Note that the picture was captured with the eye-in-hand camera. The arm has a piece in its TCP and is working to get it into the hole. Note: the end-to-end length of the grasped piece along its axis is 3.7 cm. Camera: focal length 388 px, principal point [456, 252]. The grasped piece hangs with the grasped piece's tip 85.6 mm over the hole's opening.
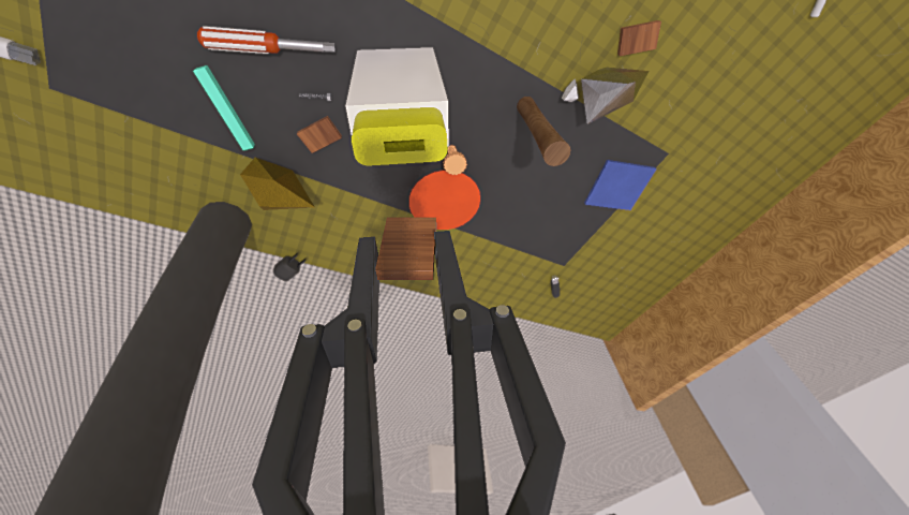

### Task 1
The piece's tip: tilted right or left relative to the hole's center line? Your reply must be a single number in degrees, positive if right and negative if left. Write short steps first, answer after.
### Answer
Tip at [412, 221]
30 mm back along its center line: [406, 264]
If it were straight, that would be at [414, 264]
The difference has a component of 8.8 px left
At about 2.31 px/mm, that's 8.8 / 2.31 = 3.8 mm
Its back end leans asin(3.8 / 30) = 7° that way, so its tip points right
Final answer: 7
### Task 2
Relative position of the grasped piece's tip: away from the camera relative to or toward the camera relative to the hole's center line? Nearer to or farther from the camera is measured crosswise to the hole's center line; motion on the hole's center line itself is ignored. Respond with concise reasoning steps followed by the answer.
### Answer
Tip at [412, 221], hole at [404, 146]
Gap along the axis ≈ 85.6 mm
Pushed straight in, it lands at [406, 141]
Its miss has a component of 5.1 px toward the camera
Scale that way ≈ 1.42 px/mm
Offset = 5.1 / 1.42 = 3.6 mm
Final answer: Toward
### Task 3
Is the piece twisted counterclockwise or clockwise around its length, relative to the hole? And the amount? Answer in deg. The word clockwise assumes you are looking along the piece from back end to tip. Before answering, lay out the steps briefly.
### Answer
Across its tip, its midline runs from [387, 221] to [436, 221]
Matched to the hole, that would run from [387, 221] to [436, 221]
So it's rolled about 0°
Final answer: 0°
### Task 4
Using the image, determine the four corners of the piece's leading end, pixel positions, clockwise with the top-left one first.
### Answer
[386, 217], [436, 217], [436, 226], [388, 226]
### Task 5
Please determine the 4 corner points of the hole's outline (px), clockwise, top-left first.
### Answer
[383, 142], [423, 139], [424, 150], [385, 153]
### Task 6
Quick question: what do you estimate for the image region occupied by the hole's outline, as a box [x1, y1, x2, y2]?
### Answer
[383, 139, 424, 153]
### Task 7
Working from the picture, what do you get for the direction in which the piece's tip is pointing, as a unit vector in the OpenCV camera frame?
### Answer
[0.00, -0.68, 0.74]
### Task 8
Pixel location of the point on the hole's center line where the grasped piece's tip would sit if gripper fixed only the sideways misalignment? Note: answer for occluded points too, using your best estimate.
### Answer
[409, 227]
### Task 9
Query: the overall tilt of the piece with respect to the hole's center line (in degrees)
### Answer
7
